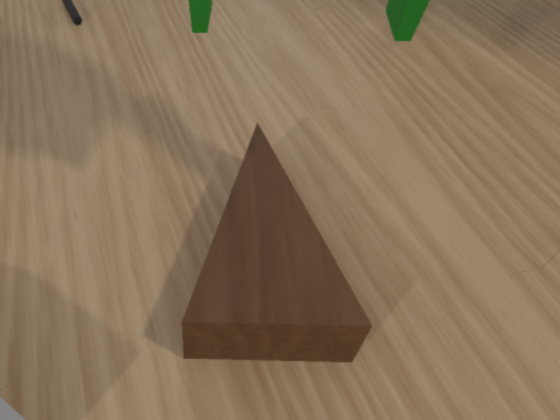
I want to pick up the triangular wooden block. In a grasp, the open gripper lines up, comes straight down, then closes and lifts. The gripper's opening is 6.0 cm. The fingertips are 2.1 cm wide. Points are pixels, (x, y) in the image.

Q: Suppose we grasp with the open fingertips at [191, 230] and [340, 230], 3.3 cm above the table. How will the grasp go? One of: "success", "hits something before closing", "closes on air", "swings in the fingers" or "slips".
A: closes on air
